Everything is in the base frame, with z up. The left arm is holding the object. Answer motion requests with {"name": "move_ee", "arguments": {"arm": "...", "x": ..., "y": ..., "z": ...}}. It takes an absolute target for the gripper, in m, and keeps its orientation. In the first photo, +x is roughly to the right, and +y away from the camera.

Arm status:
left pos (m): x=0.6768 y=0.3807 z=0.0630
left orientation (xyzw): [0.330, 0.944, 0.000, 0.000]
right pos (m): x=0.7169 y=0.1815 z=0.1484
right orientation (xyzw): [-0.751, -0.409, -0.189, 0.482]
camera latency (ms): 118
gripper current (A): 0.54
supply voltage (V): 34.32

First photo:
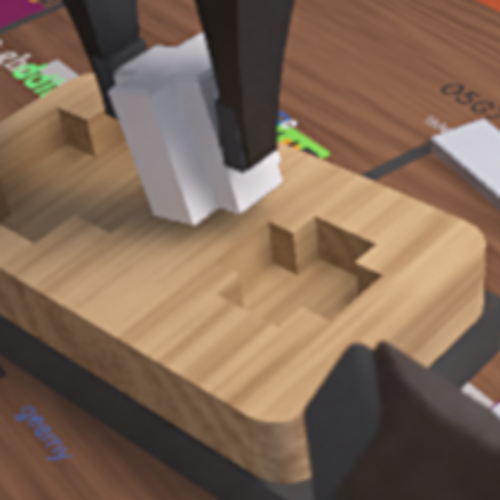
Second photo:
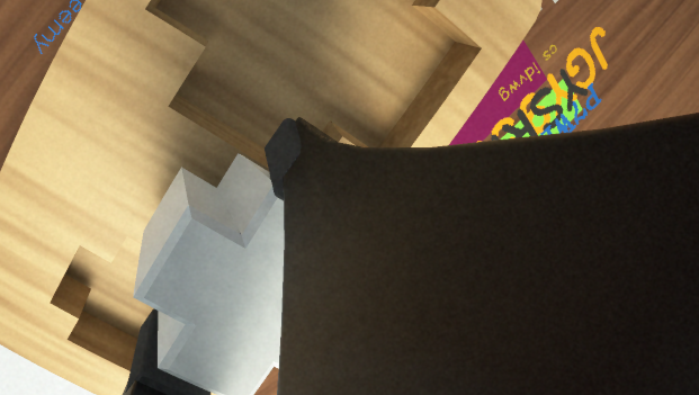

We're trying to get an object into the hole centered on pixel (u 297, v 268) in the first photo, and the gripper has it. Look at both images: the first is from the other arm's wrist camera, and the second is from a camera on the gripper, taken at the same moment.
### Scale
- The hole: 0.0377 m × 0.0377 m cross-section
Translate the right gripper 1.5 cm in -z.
{"name": "move_ee", "arguments": {"arm": "right", "x": 0.7169, "y": 0.1815, "z": 0.1334}}
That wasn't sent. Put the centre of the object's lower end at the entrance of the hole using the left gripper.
{"name": "move_ee", "arguments": {"arm": "left", "x": 0.6982, "y": 0.3533, "z": 0.0583}}
